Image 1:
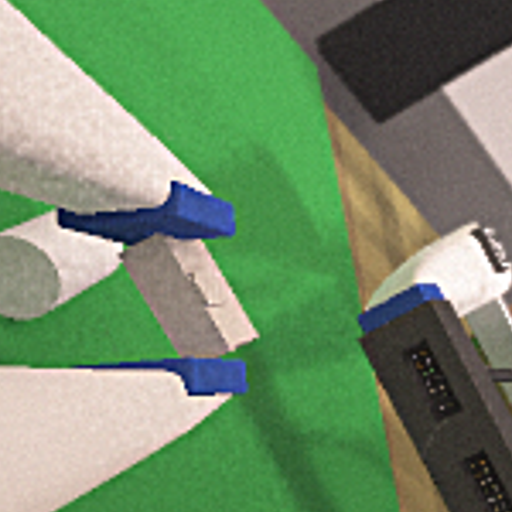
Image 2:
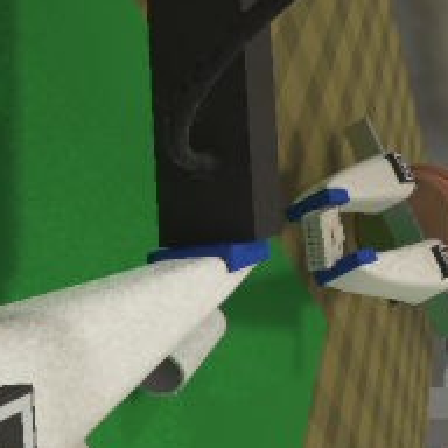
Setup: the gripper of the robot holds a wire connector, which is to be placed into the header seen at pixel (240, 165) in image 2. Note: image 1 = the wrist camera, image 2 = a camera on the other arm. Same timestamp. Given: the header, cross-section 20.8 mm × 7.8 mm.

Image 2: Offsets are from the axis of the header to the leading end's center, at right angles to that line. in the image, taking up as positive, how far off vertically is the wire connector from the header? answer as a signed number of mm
-27.0 mm
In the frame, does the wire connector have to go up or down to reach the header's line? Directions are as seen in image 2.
It has to go up in the frame.
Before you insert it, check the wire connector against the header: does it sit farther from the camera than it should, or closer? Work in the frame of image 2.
Farther
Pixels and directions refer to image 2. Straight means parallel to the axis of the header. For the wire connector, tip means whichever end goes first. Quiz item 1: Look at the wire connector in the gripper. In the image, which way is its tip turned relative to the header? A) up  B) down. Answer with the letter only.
B
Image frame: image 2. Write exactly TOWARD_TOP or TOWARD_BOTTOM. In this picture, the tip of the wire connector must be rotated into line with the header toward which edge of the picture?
TOWARD_TOP
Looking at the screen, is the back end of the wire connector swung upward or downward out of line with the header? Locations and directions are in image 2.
upward
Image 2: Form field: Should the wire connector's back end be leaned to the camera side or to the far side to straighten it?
The back end should be leaned 5.1° to the far side.
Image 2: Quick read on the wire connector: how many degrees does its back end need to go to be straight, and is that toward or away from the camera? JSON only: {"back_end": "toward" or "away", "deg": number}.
{"back_end": "away", "deg": 5.1}
